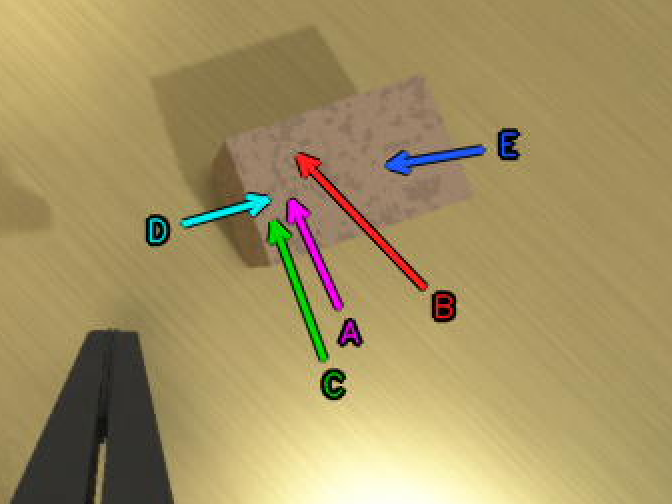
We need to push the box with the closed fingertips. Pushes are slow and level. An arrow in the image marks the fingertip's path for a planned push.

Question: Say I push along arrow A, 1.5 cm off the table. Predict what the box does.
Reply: It slides, and turns clockwise by about 25° (seen from above).
